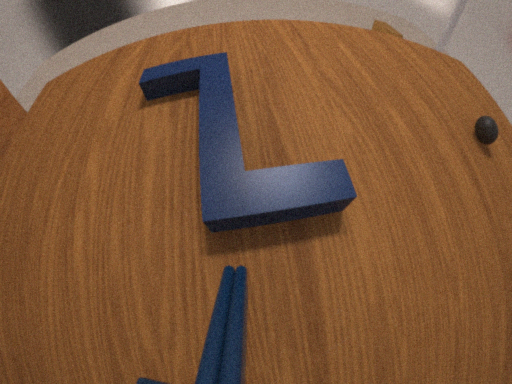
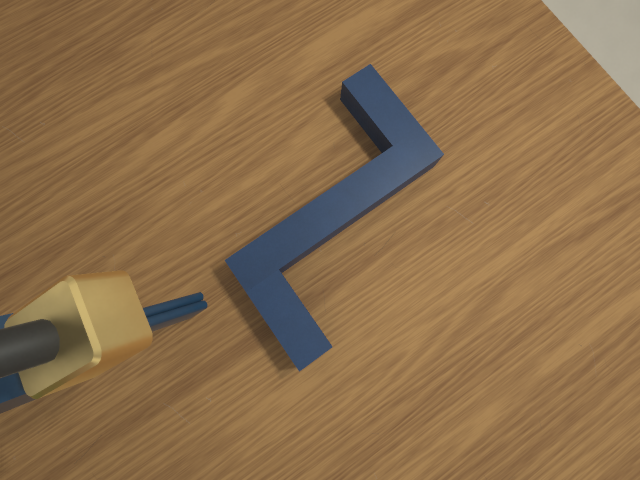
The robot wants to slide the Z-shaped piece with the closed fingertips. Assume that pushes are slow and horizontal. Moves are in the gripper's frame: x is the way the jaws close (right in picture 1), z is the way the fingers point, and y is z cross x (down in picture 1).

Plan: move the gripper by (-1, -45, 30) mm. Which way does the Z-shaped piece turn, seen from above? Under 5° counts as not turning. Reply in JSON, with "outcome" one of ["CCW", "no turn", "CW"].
{"outcome": "no turn"}
